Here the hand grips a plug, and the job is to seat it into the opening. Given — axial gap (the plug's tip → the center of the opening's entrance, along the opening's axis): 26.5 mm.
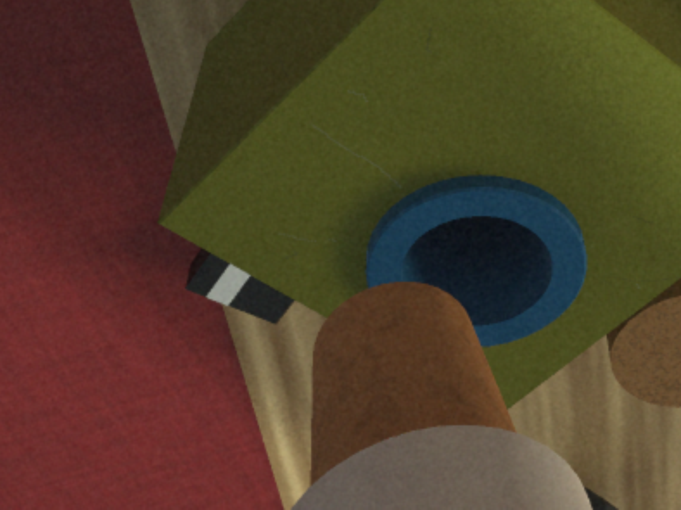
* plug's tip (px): [394, 349]
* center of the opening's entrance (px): [476, 272]
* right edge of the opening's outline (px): [552, 268]
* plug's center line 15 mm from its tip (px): [413, 449]
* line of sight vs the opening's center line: 47.6°
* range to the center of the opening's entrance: 16.9 cm
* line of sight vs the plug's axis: 43.2°
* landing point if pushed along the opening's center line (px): [394, 193]
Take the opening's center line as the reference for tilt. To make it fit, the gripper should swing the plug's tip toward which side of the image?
Right
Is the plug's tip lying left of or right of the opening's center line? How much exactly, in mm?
11.7 mm left
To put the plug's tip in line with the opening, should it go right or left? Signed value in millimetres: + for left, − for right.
-11.7
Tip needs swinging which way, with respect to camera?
Toward the camera.
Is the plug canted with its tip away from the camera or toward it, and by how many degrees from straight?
Tip away from the camera, 7.9°
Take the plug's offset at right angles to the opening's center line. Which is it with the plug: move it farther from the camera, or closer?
Move it farther from the camera, 16.8 mm.
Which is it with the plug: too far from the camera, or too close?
Too close to the camera, 16.8 mm.
